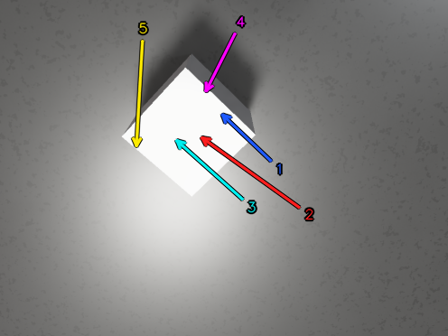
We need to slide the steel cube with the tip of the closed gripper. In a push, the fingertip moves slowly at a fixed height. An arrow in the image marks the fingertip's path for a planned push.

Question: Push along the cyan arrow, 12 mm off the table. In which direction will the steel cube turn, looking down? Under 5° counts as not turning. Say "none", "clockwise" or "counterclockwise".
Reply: clockwise
